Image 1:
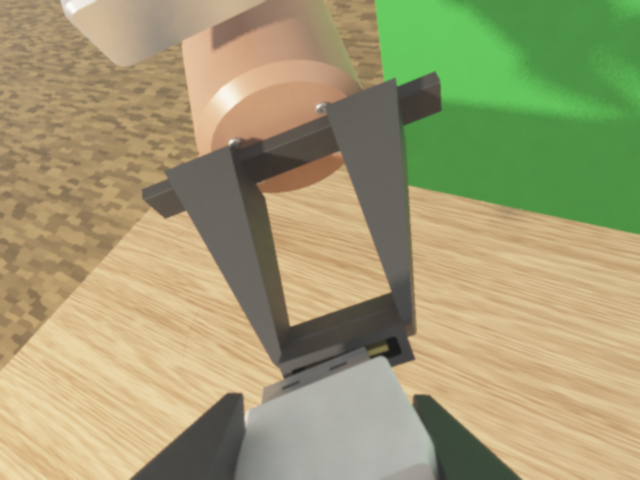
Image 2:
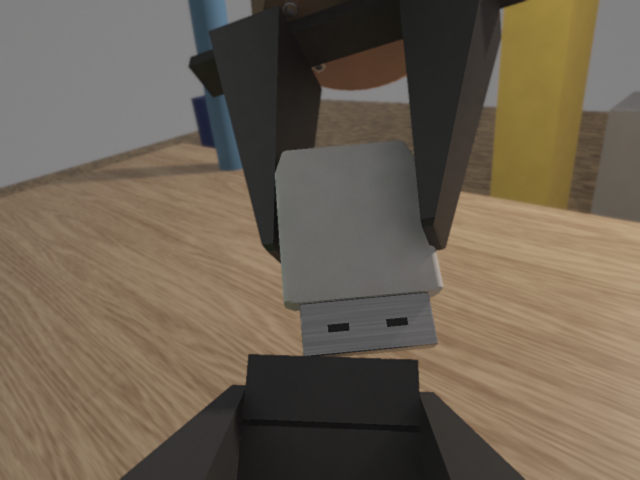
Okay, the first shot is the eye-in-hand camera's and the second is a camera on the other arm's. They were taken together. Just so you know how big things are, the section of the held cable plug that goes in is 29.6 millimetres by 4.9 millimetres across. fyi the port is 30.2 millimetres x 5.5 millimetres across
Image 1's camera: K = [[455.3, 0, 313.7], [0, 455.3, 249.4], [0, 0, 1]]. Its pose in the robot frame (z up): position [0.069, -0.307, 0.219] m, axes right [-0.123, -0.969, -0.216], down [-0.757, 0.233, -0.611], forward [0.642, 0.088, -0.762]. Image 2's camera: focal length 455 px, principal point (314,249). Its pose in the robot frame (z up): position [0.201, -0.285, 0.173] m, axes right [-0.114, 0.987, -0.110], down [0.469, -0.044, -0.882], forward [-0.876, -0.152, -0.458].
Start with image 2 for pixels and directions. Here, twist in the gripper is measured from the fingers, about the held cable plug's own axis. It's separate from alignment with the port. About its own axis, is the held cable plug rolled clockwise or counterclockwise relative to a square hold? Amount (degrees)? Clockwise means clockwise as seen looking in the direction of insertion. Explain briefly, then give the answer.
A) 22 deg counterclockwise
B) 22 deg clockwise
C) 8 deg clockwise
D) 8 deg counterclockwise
Across its tip, its midline runs from (303,358) to (436,346)
Square in the fingers, that would run from (309,362) to (437,341)
So it's rolled about 22° counterclockwise
Answer: A

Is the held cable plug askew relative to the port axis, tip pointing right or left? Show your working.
Tip at (370,352)
50 mm back along its center line: (344,161)
If it were straight, that would be at (368,160)
The difference has a component of 24.7 px left
At about 3.82 px/mm, that's 24.7 / 3.82 = 6.5 mm
Its back end leans asin(6.5 / 50) = 7° that way, so its tip points right
Answer: right

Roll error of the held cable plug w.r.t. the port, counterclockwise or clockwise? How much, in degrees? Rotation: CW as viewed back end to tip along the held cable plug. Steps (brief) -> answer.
Across its tip, its midline runs from (303,358) to (436,346)
Matched to the port, that would run from (303,359) to (436,345)
So it's rolled about 1° counterclockwise
Answer: 1 deg counterclockwise

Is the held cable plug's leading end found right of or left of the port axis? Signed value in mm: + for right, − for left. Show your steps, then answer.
Tip at (370,352), port at (332,360)
Gap along the axis ≈ 2.0 mm
Pushed straight in, it lands at (370,361)
Its miss has a component of 37.9 px right
Scale that way ≈ 4.55 px/mm
Offset = 37.9 / 4.55 = 8.3 mm
Answer: 8.3
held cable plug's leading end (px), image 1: (316,374)
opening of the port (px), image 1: (345,362)
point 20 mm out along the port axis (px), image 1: (346,400)
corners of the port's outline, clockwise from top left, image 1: (290,370), (396,335), (402,354), (297,387)
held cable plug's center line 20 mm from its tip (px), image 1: (322,412)
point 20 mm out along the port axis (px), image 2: (334,275)
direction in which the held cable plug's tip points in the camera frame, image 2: [0.09, 0.92, -0.38]
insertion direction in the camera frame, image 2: [-0.04, 0.93, -0.38]
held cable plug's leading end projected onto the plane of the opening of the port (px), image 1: (317,371)

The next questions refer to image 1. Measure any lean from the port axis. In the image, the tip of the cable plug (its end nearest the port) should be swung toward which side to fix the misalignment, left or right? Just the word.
right

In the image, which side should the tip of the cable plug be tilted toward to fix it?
Right
